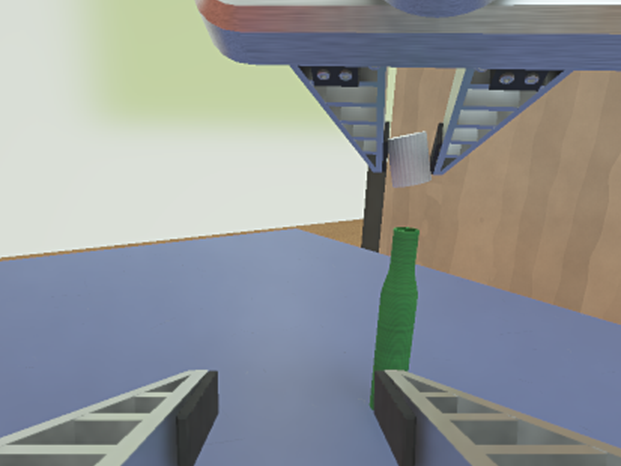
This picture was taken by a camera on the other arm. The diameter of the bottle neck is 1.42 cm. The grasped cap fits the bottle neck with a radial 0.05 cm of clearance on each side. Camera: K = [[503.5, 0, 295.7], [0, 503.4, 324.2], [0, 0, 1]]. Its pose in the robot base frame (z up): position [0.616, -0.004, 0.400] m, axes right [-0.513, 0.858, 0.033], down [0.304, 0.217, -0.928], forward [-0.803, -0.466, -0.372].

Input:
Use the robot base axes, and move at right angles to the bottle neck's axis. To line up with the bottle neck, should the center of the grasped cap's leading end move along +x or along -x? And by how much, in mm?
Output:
Can't tell exactly from this view: somewhere between 5.0 mm -x and 5.0 mm +x. A closer look or another angle would help.
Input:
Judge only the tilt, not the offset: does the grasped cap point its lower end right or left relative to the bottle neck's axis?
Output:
Right
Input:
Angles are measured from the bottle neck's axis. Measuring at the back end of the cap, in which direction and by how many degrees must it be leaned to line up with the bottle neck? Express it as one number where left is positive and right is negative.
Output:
-14°
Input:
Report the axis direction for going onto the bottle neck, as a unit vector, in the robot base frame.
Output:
[0.00, 0.00, -1.00]
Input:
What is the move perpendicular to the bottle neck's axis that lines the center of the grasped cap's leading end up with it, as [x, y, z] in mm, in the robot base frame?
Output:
[0.0, -0.1, 0.0]
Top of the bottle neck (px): (406, 229)
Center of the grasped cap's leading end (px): (411, 183)
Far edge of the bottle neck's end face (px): (406, 227)
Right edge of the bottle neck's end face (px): (419, 230)
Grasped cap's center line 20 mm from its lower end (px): (407, 144)
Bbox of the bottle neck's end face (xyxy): [393, 226, 419, 231]
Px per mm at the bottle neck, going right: 1.8
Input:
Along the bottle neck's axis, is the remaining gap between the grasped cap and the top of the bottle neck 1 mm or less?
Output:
No
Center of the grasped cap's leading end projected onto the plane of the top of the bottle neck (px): (406, 229)
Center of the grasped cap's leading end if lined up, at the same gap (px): (411, 183)
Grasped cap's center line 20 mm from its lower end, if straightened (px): (416, 143)
